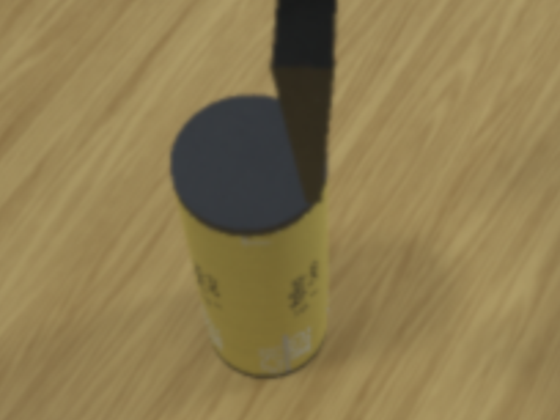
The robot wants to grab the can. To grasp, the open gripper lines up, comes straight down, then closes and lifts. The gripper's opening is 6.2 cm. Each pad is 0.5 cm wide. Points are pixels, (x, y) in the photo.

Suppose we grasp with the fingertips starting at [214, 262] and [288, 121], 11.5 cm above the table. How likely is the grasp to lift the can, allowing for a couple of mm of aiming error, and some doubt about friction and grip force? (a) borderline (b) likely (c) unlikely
b
